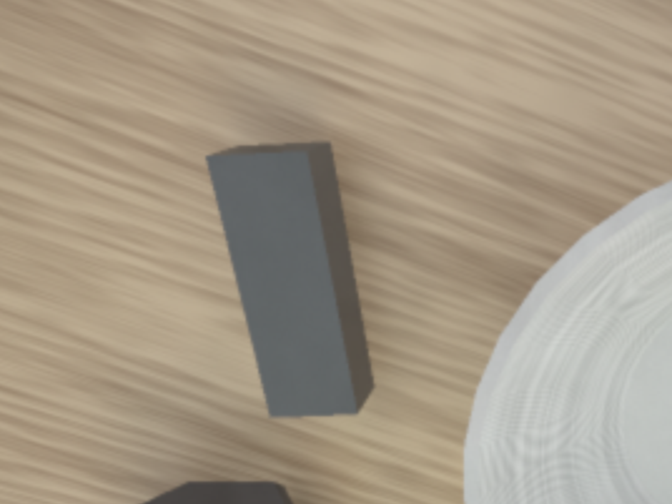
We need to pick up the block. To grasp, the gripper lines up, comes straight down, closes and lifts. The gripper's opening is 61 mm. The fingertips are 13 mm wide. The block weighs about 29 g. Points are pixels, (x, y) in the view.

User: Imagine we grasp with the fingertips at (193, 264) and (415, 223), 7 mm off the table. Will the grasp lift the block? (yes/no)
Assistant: yes
